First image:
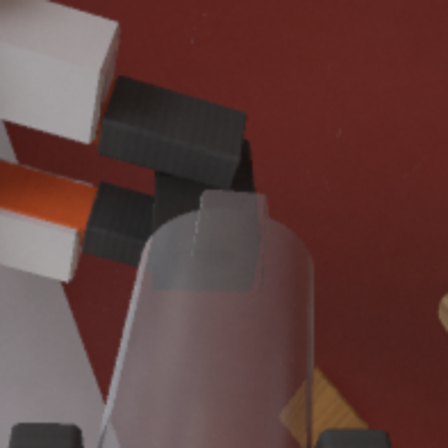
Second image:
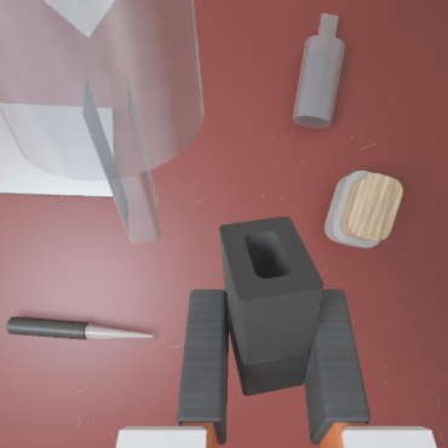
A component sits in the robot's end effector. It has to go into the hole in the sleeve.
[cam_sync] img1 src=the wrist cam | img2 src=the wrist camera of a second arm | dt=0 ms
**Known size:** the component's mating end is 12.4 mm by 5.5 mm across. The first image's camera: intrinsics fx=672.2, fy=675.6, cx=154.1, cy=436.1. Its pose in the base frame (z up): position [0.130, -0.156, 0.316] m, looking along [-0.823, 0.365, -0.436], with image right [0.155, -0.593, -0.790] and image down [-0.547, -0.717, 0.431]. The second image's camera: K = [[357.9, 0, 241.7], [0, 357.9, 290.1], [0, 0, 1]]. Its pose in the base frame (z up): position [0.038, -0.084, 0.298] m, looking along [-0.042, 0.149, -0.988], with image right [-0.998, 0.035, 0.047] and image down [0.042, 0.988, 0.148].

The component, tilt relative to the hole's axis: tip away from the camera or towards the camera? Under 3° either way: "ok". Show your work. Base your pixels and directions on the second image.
If it were straight, the component would be seen about 57° from end-on
It's seen about 49° from end-on
Its tail end leans 57 - 49 = 8° towards the camera, so its tip points away from the camera
Final answer: Away
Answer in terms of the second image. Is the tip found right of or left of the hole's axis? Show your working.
Tip at (144, 219), hole at (267, 253)
Gap along the axis ≈ 9.5 mm
Pushed straight in, it lands at (155, 258)
Its miss has a component of 111.7 px left
Scale that way ≈ 4.98 px/mm
Offset = 111.7 / 4.98 = 22.4 mm
Final answer: Left
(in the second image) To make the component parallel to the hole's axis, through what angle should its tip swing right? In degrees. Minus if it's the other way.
0
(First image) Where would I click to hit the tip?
(234, 203)
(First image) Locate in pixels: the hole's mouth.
(204, 263)
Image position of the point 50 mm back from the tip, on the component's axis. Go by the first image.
(208, 413)
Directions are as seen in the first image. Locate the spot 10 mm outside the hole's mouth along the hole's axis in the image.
(206, 294)
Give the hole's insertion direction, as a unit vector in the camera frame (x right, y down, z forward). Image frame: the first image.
[0.01, -0.82, 0.58]
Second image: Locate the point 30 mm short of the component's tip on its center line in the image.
(84, 22)
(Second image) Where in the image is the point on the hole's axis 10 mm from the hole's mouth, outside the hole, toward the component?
(268, 211)
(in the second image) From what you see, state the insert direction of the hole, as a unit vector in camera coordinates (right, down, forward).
[0.03, 0.69, 0.73]
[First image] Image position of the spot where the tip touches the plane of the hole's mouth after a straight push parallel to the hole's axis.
(231, 173)
